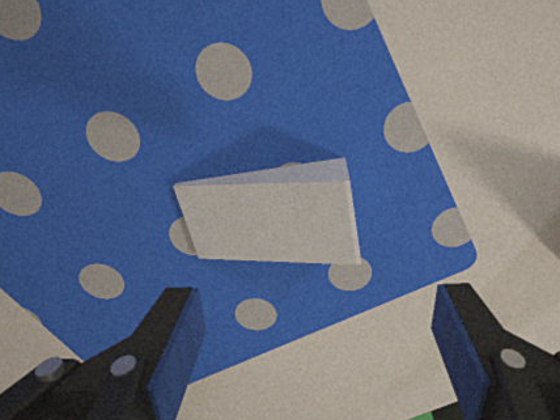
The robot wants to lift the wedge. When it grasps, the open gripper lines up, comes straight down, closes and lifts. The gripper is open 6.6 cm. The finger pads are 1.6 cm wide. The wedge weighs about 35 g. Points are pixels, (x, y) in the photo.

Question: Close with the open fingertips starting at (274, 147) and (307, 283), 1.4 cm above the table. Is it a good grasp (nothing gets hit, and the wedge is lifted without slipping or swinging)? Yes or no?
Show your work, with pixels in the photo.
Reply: Way in: clear.
The fingers overlap it by 0.6 cm from their tips.
Width at the pads: 3.7 cm
Once gripped, the pads press on it head-on.
Weight: about 35 g
Center of mass: (288, 214), 0.2 cm horizontally from the middle of where it's gripped
The pads can hold that.
Answer: Yes
